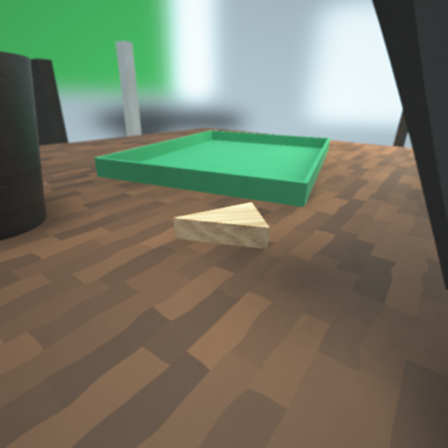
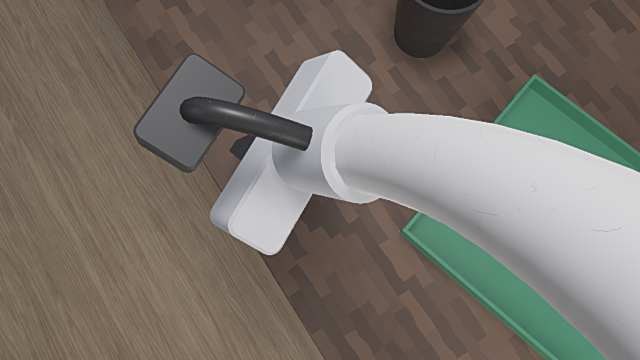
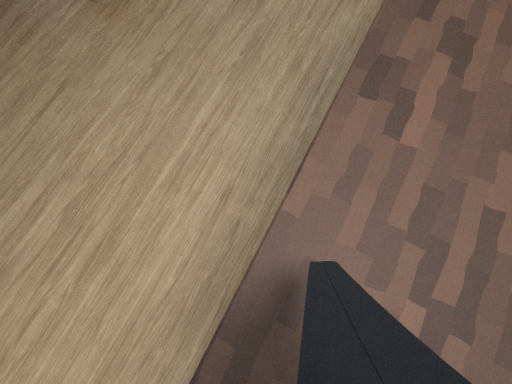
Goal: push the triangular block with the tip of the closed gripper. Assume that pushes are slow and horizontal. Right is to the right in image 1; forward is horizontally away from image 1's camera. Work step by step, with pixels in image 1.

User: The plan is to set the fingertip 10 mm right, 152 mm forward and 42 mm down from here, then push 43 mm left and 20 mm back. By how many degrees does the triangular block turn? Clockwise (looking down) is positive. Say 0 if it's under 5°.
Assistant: Center of mass: (231, 225)
Path: (305, 210) to (249, 220)
The line of the push goes through the center of mass.
That leaves almost no lever to turn it.
Answer: 0
